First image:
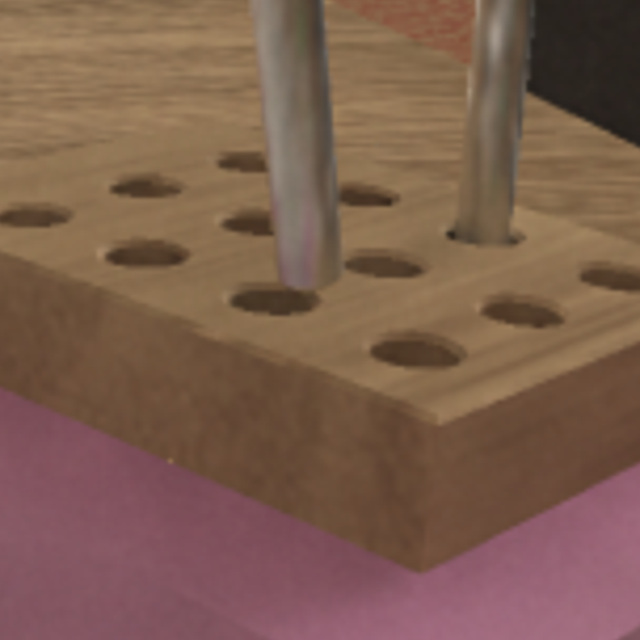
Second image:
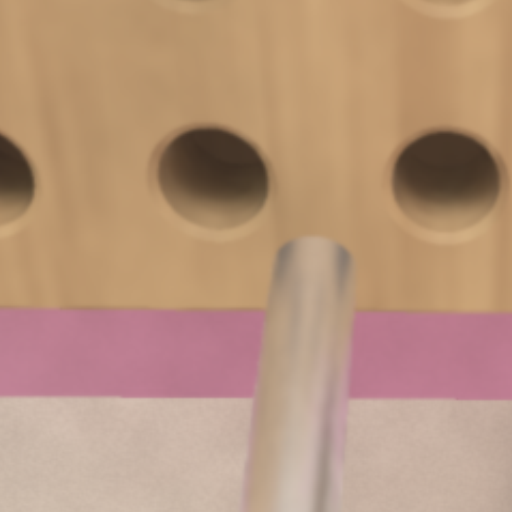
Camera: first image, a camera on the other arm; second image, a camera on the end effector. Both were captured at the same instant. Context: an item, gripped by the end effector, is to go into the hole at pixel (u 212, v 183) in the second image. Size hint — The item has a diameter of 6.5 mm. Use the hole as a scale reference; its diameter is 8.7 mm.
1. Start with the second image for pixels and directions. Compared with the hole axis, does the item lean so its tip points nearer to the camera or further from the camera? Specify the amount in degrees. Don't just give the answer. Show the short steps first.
Tip at (315, 262)
20 mm back along its center line: (295, 462)
If it were straight, that would be at (288, 411)
The difference has a component of 51.8 px further from the camera
At about 12.39 px/mm, that's 51.8 / 12.39 = 4.2 mm
Its back end leans asin(4.2 / 20) = 12° that way, so its tip points nearer to the camera
Answer: 12 degrees nearer
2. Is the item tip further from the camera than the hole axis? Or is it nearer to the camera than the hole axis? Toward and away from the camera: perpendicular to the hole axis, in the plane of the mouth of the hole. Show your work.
The second image: tip at (315, 262), hole at (212, 183)
The first image: tip at (311, 279), hole at (271, 297)
Let g be the gap along the axis, d the offset away from the second image's camera, and s the offset to the right in the second image
s ≈ 9.2 mm
In the second image it looks 2.7 mm out along the axis: 0.45 g + 0.89 d - 0.09 s = 2.7
In the first image it looks 2.0 mm out along the axis: 0.94 g - 0.17 d - 0.28 s = 2.0
Solving: g = 5.1 mm, d = 1.4 mm
Answer: Further
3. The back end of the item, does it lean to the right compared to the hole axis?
Yes
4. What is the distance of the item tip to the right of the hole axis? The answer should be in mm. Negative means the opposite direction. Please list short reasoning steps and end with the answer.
Tip at (315, 262), hole at (212, 183)
Gap along the axis ≈ 5.2 mm
Pushed straight in, it lands at (321, 232)
Its miss has a component of 118.0 px to the right
Scale that way ≈ 12.84 px/mm
Offset = 118.0 / 12.84 = 9.2 mm
Answer: 9.2
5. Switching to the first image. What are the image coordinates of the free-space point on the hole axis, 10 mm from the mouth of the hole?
(277, 203)
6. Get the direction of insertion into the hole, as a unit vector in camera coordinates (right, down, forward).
[-0.04, 0.87, 0.49]
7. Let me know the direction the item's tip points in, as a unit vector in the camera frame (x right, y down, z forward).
[0.11, 0.77, 0.63]
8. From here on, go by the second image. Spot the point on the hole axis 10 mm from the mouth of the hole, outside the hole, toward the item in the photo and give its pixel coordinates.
(190, 242)
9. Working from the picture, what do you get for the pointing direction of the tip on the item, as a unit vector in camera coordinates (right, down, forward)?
[-0.03, -0.74, 0.68]
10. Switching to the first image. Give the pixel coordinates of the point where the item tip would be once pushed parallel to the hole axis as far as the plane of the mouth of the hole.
(307, 329)
